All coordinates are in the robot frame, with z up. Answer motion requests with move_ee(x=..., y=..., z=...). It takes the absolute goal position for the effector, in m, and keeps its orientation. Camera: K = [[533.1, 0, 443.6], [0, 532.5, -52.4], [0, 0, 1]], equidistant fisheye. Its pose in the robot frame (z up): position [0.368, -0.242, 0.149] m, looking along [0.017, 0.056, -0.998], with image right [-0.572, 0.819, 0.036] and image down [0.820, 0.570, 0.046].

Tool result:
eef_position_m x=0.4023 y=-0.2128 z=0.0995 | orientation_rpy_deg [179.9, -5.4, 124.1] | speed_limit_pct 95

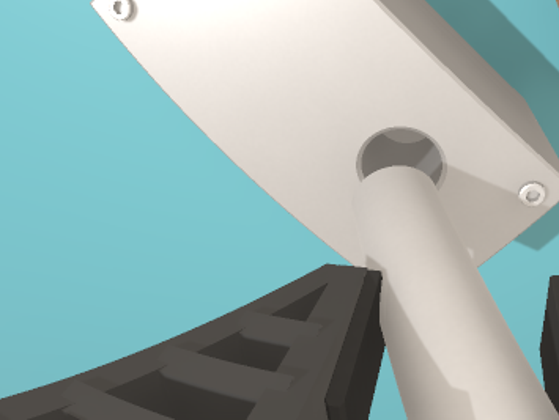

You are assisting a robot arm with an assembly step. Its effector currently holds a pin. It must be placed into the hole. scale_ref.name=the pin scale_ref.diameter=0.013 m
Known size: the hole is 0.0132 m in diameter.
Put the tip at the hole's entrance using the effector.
move_ee(x=0.4000, y=-0.2132, z=0.0931)
